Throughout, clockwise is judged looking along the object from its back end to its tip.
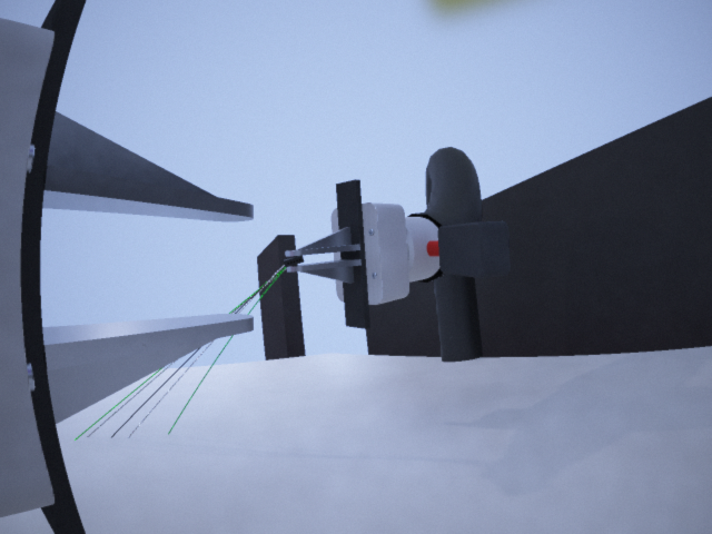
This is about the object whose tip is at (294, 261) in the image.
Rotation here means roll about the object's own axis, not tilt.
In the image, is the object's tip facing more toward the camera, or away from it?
toward

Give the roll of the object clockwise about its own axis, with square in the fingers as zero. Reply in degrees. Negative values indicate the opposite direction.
+12
